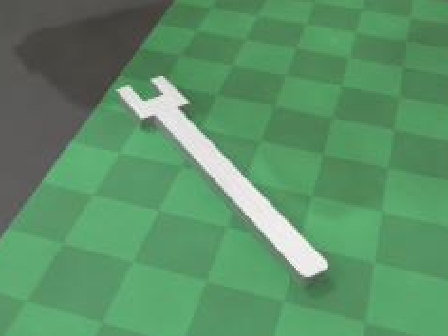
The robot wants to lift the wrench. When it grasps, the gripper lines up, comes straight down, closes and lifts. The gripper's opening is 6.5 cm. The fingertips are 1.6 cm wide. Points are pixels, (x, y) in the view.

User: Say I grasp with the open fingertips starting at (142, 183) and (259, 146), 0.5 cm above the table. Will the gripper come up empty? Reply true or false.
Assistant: false
